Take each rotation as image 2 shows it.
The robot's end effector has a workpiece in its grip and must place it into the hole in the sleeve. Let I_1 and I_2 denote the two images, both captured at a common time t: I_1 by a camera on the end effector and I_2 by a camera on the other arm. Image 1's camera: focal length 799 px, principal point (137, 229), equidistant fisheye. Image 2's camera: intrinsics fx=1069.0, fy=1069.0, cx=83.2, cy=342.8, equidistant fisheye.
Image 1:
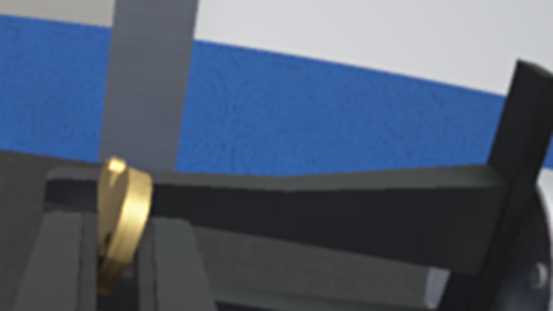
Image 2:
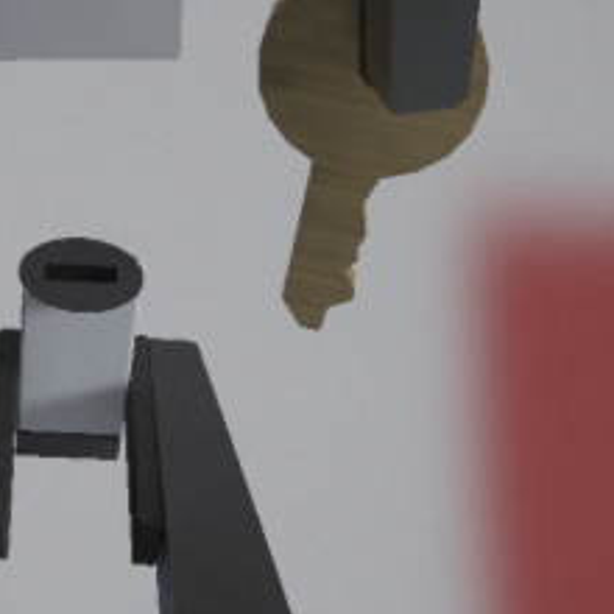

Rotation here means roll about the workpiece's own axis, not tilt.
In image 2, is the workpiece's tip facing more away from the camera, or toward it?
away
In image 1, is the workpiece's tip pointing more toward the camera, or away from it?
away
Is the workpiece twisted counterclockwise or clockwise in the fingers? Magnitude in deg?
clockwise, 19°
